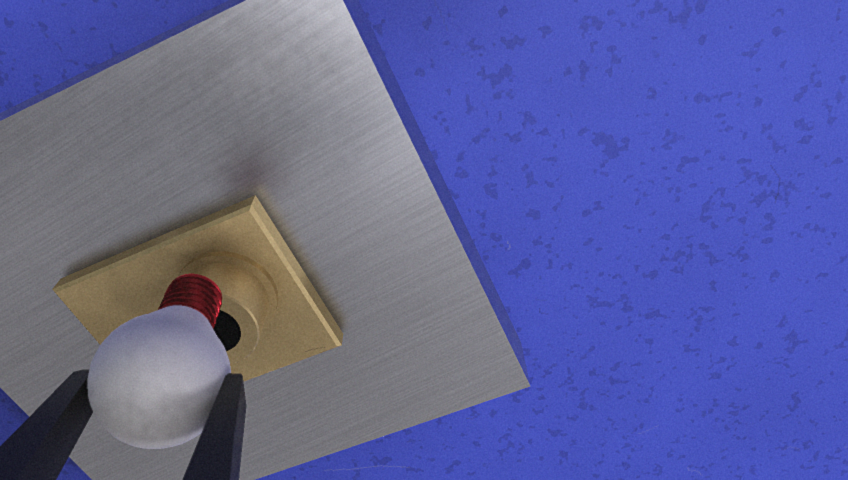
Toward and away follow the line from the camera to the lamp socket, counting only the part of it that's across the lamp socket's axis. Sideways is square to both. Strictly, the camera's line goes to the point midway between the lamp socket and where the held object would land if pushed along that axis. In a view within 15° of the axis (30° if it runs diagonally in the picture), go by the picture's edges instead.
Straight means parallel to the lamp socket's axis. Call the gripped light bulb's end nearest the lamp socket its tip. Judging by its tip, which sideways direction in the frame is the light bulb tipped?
Left
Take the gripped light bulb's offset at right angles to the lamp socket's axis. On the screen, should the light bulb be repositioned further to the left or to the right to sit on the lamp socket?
It should be repositioned further to the right.
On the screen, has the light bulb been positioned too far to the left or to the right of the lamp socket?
It has been positioned too far to the left.
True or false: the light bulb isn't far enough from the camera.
True
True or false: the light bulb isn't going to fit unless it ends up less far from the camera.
False
